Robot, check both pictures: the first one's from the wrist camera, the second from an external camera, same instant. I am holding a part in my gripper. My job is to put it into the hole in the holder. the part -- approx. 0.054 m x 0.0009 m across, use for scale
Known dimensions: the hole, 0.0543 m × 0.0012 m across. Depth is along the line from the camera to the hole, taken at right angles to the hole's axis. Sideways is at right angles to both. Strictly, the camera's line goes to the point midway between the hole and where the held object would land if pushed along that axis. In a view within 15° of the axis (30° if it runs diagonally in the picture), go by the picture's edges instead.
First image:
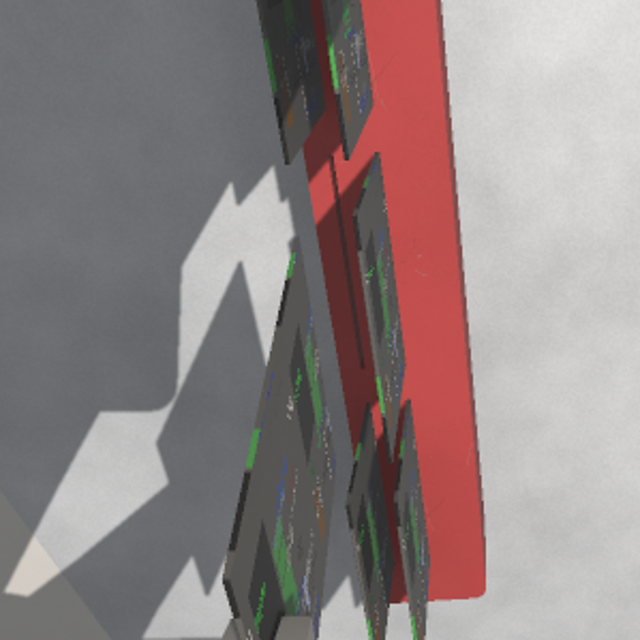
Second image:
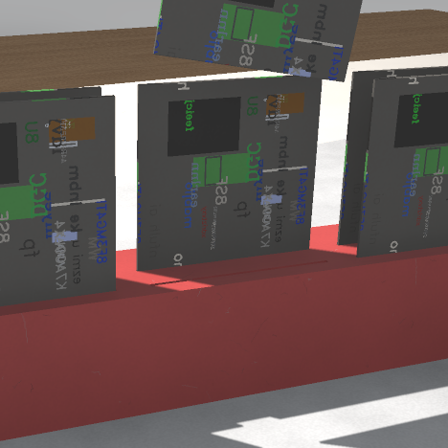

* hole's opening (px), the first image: (347, 268)
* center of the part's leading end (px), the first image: (317, 361)
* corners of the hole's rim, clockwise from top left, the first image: (328, 159), (333, 159), (364, 365), (360, 365)
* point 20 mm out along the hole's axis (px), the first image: (338, 297)
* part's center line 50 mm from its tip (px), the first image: (292, 534)
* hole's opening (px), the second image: (241, 272)
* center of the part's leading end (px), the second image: (252, 68)
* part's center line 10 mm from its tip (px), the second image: (259, 29)
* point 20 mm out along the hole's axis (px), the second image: (245, 203)
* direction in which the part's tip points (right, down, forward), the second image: [-0.17, 0.94, 0.30]
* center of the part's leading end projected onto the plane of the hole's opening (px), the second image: (242, 272)
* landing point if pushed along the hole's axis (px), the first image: (347, 268)
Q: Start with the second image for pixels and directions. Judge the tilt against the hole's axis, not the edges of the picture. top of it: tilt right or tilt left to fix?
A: left
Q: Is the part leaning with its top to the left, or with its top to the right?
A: Top to the right
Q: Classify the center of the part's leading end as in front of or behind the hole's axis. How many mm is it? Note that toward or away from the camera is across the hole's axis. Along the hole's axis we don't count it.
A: 0.0 mm
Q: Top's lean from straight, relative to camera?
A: 5.5° away from the camera.
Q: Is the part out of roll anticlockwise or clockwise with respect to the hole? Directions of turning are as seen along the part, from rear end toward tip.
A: clockwise
